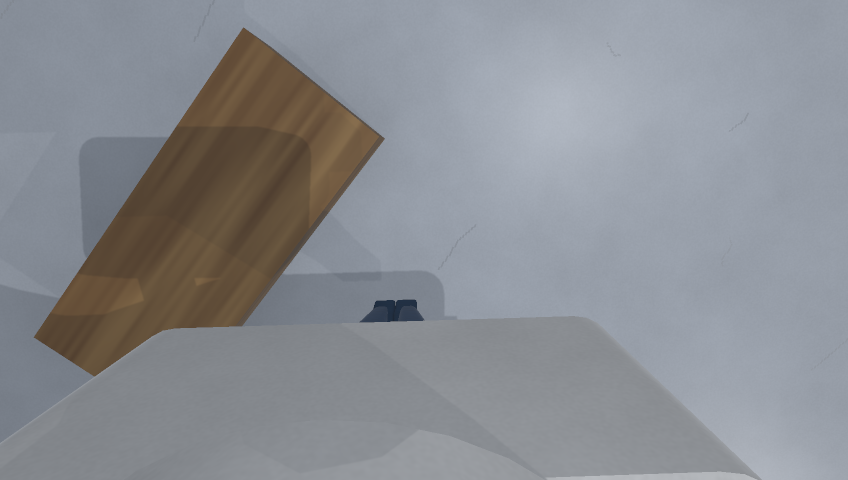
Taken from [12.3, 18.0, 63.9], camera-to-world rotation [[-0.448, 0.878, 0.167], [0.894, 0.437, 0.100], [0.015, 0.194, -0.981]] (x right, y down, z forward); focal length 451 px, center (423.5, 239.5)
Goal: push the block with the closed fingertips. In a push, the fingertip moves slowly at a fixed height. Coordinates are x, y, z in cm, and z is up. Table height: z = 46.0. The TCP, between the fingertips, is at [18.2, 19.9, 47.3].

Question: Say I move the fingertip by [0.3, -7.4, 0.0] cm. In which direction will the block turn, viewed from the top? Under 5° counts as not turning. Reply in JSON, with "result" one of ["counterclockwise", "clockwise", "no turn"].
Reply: {"result": "no turn"}

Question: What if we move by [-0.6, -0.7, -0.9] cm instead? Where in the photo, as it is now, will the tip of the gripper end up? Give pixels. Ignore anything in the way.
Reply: [387, 281]

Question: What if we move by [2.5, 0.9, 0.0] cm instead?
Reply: [388, 372]

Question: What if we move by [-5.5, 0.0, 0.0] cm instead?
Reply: [461, 183]
